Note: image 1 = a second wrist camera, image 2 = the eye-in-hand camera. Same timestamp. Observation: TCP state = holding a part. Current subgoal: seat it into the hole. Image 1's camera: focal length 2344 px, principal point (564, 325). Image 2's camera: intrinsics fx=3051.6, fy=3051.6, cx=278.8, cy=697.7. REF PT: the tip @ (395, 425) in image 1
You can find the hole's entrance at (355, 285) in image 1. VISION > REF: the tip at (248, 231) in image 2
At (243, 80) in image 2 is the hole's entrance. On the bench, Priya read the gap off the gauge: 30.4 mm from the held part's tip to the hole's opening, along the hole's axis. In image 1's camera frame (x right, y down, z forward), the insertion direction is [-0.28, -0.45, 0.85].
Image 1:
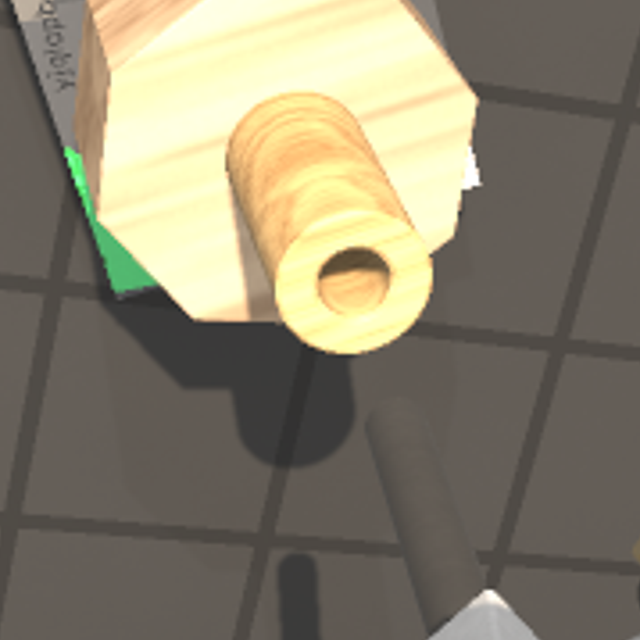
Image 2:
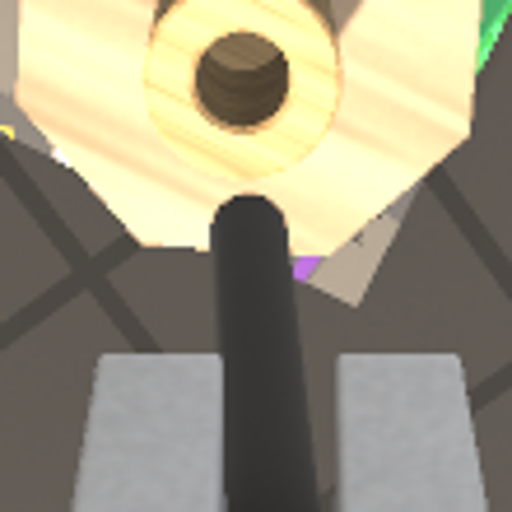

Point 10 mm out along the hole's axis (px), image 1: (379, 336)
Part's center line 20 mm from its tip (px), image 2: (256, 334)
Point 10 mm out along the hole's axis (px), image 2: (242, 104)
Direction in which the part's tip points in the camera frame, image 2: [-0.03, -0.42, 0.91]
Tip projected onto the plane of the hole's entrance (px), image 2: (248, 140)
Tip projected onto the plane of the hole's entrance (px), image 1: (321, 257)

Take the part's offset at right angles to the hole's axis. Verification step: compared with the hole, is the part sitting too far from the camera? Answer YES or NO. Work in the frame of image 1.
NO

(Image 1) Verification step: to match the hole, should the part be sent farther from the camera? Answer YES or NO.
YES

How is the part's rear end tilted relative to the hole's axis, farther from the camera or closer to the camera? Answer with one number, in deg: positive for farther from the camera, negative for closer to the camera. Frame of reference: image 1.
-4

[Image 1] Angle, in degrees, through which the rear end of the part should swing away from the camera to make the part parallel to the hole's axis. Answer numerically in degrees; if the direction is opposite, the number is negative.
4
